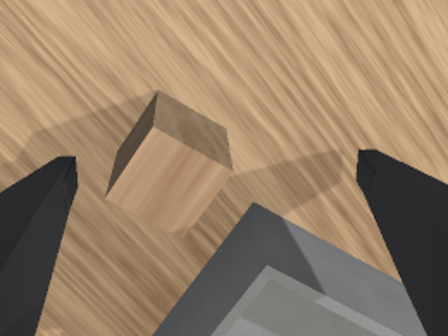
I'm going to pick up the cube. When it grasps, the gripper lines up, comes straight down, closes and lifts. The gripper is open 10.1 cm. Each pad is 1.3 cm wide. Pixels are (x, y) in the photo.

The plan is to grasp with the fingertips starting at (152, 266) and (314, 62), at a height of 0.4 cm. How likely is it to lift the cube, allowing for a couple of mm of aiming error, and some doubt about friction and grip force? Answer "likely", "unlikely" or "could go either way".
could go either way
